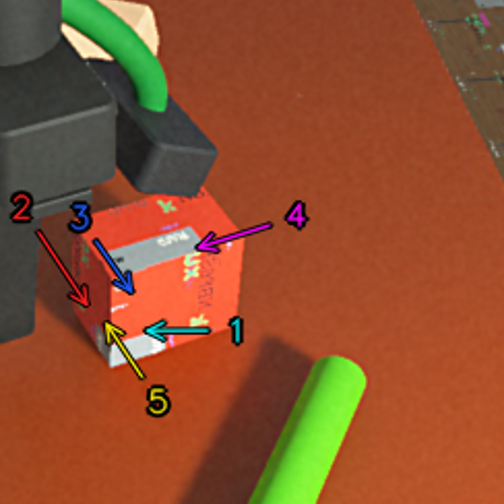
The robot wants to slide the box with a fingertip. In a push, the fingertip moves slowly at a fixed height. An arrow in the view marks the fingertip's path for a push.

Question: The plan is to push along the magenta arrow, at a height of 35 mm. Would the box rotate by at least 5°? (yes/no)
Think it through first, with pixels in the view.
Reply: The push goes from [269, 225] to [199, 247].
In the view, it goes mostly left.
The center of mass is at [155, 274]. Projected to the push's height, it's at [156, 260].
The push's line passes through the center of mass.
Pushing left, through the center of mass, slides it with almost no turn.
Answer: no
